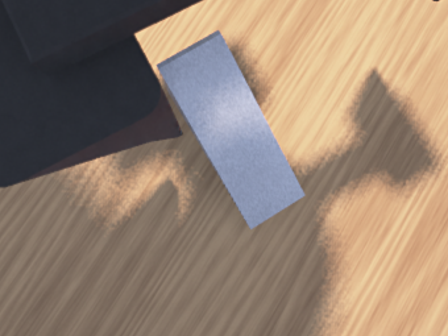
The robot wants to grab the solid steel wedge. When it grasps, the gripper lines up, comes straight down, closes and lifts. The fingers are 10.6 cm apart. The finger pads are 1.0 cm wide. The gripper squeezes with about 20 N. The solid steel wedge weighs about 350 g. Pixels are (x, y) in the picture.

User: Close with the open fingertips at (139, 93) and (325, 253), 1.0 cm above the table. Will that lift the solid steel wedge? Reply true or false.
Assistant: false
